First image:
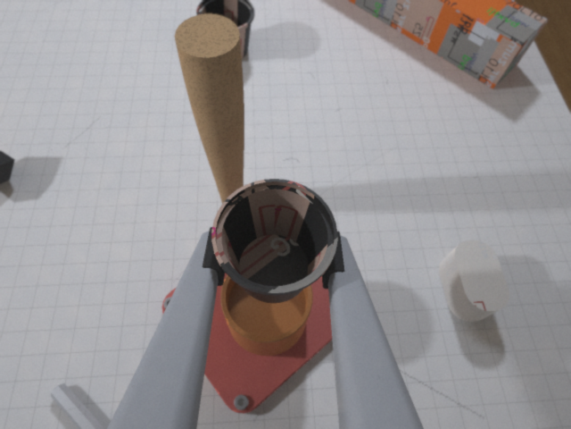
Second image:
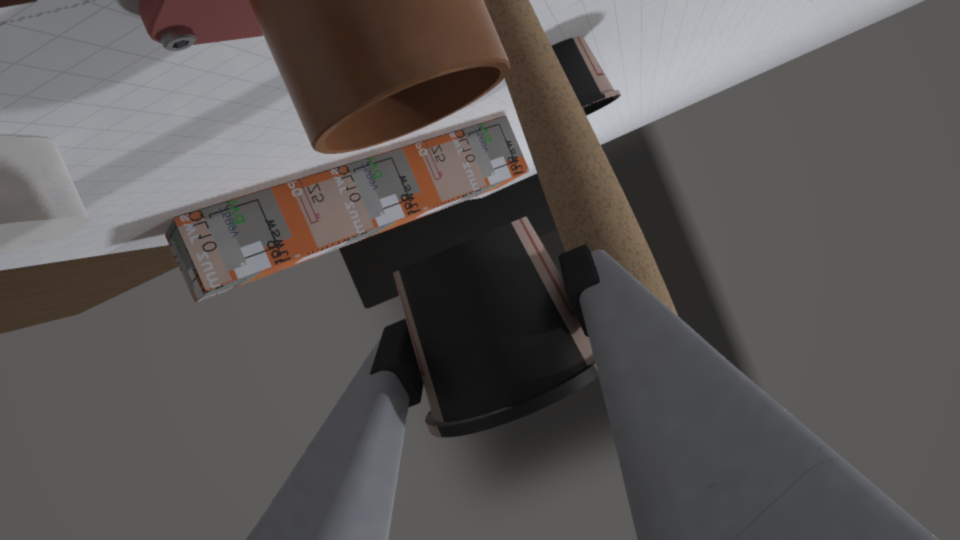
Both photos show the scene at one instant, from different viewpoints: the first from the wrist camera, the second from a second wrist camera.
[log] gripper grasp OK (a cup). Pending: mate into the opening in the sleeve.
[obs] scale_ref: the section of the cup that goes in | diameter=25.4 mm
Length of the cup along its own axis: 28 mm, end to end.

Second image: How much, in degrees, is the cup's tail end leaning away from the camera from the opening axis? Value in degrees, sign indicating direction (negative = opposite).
0.0
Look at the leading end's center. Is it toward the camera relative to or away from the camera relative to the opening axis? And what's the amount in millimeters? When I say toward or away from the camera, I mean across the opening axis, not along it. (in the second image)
Away, 3.1 mm
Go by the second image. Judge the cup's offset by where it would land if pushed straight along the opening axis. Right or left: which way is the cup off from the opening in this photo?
It's off to the left.
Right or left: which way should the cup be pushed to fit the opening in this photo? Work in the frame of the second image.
It should be pushed to the right.
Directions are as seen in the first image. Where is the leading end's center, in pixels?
(273, 266)
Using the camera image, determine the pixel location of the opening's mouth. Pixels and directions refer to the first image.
(266, 294)
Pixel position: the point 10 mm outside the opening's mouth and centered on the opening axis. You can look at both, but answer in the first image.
(266, 287)
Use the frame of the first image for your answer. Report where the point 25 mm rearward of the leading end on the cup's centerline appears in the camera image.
(274, 236)
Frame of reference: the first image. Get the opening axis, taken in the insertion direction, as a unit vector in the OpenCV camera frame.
[-0.04, 0.47, 0.88]
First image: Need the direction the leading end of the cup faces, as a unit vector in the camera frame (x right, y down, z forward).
[-0.04, 0.47, 0.88]
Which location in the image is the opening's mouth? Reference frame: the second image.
(413, 111)
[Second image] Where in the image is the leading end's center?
(459, 244)
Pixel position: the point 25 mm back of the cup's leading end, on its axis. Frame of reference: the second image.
(514, 374)
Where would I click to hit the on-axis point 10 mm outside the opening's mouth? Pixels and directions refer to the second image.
(436, 165)
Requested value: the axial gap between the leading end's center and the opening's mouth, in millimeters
24.0 mm
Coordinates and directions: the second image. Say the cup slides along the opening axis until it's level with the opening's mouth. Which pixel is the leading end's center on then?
(405, 118)
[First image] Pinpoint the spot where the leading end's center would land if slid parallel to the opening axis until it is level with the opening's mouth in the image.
(272, 288)
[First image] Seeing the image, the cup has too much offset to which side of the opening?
The right
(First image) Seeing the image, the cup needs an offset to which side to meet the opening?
The left
